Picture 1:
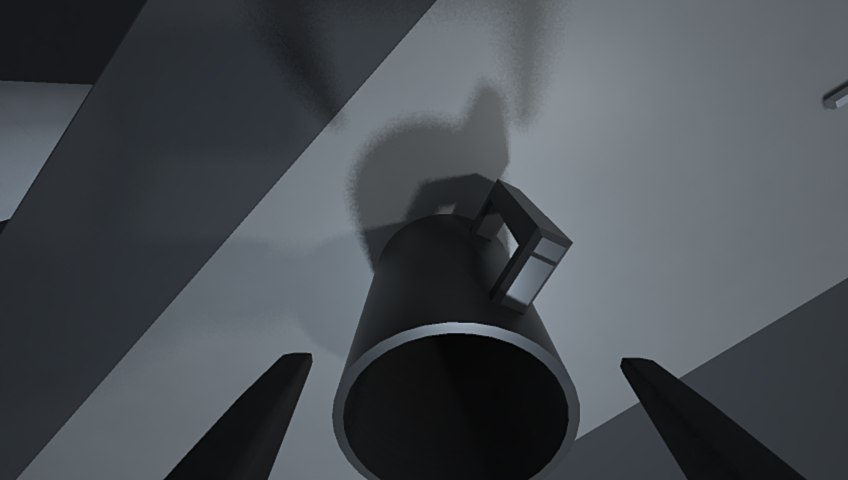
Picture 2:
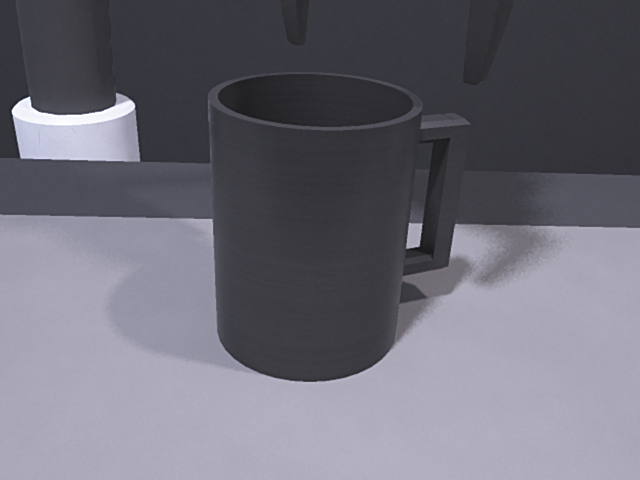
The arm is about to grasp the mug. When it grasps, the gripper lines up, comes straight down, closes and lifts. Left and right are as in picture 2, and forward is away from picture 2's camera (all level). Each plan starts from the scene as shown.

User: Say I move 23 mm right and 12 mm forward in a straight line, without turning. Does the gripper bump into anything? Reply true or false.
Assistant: false

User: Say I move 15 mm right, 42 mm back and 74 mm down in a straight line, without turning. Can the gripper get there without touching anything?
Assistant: No

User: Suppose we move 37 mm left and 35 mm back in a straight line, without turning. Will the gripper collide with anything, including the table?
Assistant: No

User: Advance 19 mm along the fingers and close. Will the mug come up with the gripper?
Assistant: No

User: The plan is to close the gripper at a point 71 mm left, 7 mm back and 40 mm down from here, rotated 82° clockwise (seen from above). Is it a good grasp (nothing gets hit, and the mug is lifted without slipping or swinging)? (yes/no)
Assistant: no

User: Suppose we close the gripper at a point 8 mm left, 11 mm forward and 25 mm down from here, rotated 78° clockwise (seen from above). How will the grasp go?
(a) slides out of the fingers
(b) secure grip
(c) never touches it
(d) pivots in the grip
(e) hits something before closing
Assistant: b
